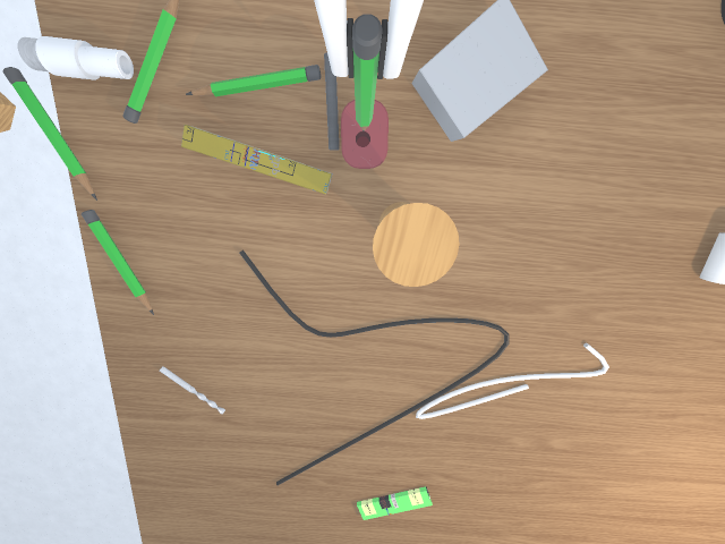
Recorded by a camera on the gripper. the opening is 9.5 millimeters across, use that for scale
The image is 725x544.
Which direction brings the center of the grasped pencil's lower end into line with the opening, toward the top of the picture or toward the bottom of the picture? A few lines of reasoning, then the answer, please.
Leading end at (363, 130), opening at (362, 139)
Gap along the axis ≈ 9.7 mm
Pushed straight in, it lands at (363, 132)
Its miss has a component of 6.7 px toward the top of the picture
Scale that way ≈ 1.72 px/mm
Offset = 6.7 / 1.72 = 3.9 mm
=> Down

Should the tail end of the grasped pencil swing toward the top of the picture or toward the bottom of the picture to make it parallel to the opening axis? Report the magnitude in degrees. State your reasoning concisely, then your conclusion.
Leading end at (363, 130)
50 mm back along its center line: (365, 94)
If it were straight, that would be at (363, 118)
The difference has a component of 24.0 px toward the top of the picture
At about 2.51 px/mm, that's 24.0 / 2.51 = 9.6 mm
Its tail end leans asin(9.6 / 50) = 11° that way, so its leading end points toward the bottom of the picture
=> Down, 11°

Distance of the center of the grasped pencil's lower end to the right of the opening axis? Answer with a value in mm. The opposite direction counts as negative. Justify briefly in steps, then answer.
Leading end at (363, 130), opening at (362, 139)
Gap along the axis ≈ 9.7 mm
Pushed straight in, it lands at (363, 132)
Its miss has a component of 0.7 px to the right
Scale that way ≈ 1.59 px/mm
Offset = 0.7 / 1.59 = 0.4 mm
=> +0.4

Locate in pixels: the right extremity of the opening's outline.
(370, 139)

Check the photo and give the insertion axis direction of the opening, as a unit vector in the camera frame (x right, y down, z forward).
[0.01, -0.31, 0.95]

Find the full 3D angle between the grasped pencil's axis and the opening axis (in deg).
11°
